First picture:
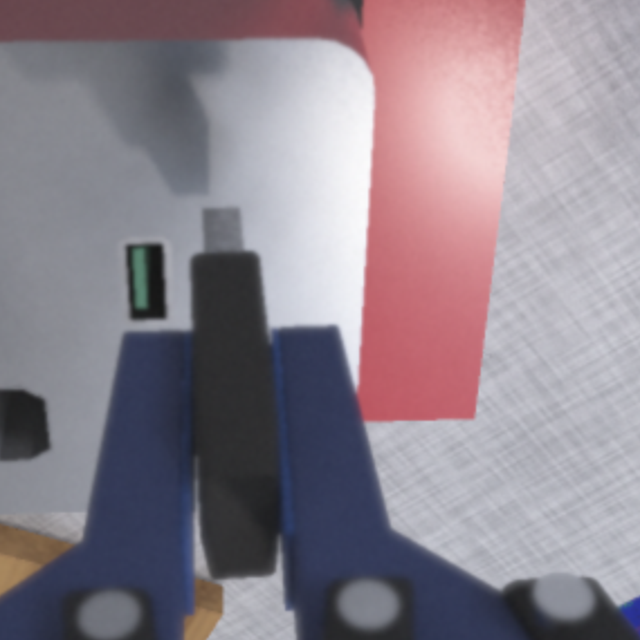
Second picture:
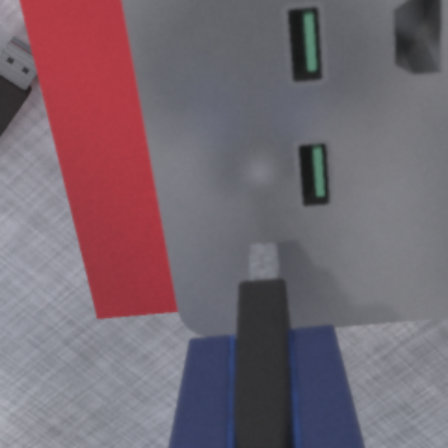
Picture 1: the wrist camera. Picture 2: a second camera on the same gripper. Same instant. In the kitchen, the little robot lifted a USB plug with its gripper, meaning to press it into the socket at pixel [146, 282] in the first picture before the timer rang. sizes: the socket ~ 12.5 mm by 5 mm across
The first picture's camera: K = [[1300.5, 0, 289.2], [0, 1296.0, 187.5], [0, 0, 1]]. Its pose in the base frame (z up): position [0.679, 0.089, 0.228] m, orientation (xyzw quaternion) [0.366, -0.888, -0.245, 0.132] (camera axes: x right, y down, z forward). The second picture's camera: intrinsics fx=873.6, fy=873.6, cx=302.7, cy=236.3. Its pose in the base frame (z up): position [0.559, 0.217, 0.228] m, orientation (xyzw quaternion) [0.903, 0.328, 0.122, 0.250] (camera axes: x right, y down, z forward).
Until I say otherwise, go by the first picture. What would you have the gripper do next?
Swing the USB plug's back end 3° away from the camera, pivoting on its leading end. Shift the USB plug 9 mm left and 13 mm away from the camera. Then guide it straight in.

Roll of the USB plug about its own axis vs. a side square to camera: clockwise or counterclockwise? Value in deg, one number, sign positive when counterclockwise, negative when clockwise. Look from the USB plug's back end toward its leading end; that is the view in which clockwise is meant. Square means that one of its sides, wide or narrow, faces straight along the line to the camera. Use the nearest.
-2

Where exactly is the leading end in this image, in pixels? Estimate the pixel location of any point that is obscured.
[222, 249]

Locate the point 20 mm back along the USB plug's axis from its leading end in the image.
[229, 350]

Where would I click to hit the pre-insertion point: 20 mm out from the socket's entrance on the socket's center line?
[140, 383]

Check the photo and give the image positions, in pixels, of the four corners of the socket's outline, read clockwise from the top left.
[124, 243], [164, 242], [167, 319], [129, 320]

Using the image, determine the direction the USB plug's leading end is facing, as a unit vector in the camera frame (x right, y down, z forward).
[-0.08, -0.49, 0.87]

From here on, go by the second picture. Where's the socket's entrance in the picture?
[314, 175]

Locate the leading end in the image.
[266, 270]

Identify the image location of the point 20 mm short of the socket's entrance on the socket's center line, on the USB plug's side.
[322, 234]

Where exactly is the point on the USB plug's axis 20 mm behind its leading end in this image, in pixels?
[266, 346]

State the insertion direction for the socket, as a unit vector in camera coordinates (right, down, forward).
[-0.06, -0.53, 0.85]

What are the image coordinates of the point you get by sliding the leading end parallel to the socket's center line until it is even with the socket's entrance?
[265, 238]

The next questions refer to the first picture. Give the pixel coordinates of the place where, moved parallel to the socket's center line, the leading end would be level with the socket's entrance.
[221, 201]

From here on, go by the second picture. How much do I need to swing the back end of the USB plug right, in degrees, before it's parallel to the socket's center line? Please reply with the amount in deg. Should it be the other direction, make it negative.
1
